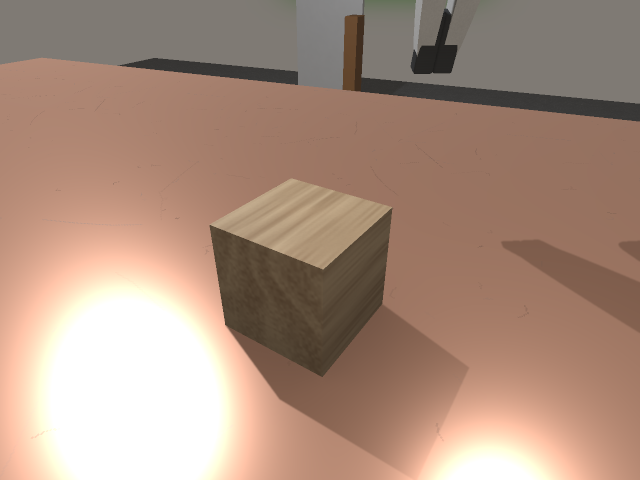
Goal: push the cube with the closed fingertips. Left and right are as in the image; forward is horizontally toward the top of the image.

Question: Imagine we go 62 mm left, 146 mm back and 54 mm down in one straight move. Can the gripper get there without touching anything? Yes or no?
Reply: No
